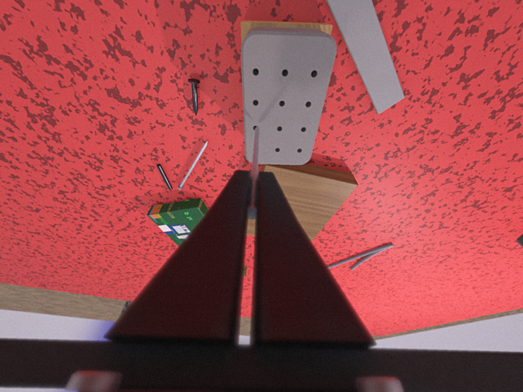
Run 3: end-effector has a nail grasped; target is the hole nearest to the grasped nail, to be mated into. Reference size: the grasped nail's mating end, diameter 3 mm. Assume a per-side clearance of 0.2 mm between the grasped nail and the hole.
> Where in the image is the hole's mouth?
[255, 128]
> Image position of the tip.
[257, 126]
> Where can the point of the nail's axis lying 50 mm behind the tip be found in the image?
[254, 175]
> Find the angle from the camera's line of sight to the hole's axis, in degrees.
25 degrees
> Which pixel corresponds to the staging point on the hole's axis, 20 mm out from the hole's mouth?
[254, 143]
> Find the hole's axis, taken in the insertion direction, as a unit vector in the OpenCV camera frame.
[0.01, -0.70, 0.71]
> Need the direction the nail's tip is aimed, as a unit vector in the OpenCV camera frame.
[0.01, -0.70, 0.71]
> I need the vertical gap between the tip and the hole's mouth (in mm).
2.6 mm
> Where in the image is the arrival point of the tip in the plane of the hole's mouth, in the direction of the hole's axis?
[257, 124]
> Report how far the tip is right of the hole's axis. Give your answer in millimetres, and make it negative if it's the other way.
+1.3
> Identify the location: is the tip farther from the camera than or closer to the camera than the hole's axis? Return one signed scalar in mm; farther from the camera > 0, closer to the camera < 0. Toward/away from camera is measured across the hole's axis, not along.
-2.6
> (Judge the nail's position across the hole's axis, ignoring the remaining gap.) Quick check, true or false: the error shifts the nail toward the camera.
True
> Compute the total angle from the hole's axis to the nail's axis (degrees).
0 degrees
